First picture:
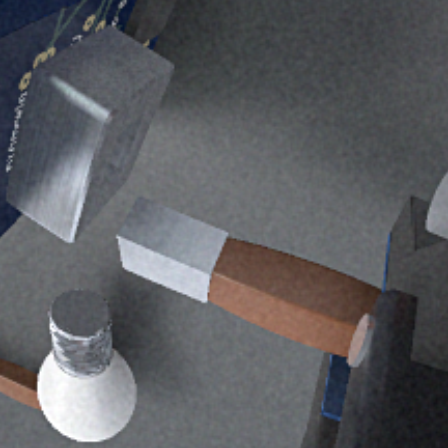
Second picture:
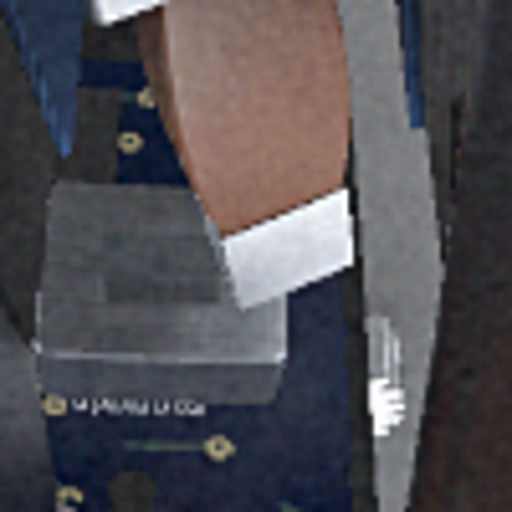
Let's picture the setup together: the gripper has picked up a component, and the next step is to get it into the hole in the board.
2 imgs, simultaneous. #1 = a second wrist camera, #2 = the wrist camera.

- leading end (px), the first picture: (129, 232)
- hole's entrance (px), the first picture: (121, 154)
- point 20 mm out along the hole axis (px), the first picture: (268, 242)
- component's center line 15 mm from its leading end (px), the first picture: (241, 279)
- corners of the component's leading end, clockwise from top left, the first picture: (137, 196), (140, 230), (122, 266), (117, 234)
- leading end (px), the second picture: (283, 258)
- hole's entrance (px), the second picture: (162, 269)
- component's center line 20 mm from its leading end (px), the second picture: (255, 119)
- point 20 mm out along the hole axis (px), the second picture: (167, 141)
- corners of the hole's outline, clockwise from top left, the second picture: (103, 232), (223, 236), (223, 305), (99, 301)
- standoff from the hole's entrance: 4.7 mm
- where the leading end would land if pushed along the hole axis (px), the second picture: (277, 284)
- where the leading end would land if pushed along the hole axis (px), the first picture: (98, 213)

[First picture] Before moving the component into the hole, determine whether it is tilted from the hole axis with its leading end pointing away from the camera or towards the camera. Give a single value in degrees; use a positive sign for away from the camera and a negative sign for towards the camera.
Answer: 6

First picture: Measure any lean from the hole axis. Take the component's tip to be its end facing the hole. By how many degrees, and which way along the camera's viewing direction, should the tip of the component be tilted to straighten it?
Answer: 6° toward the camera

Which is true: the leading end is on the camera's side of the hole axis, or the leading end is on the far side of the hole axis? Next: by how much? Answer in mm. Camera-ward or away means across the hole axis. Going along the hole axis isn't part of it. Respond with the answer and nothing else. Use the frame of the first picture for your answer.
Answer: 5.2 mm to the far side

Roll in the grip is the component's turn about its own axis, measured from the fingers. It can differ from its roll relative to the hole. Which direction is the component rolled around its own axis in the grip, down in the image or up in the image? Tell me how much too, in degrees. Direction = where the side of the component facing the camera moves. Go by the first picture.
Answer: 22 deg down

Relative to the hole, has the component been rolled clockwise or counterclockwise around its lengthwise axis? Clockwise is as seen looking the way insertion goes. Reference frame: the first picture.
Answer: counterclockwise

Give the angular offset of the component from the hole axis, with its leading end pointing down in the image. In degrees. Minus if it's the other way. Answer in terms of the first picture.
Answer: 8

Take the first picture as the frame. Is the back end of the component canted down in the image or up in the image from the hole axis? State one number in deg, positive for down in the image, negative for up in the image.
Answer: -8

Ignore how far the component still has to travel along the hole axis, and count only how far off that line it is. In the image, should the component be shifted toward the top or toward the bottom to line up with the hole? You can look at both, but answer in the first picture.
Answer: Toward the top

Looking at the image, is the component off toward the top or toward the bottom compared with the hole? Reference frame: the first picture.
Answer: It's off toward the bottom of the image.
